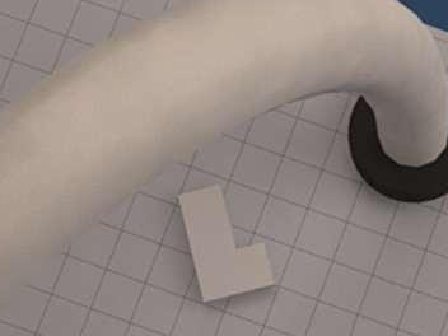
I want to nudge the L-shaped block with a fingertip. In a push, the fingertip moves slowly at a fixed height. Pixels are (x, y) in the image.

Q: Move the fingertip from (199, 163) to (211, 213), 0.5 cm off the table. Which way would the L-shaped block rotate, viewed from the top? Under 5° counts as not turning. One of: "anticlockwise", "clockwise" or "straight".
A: straight
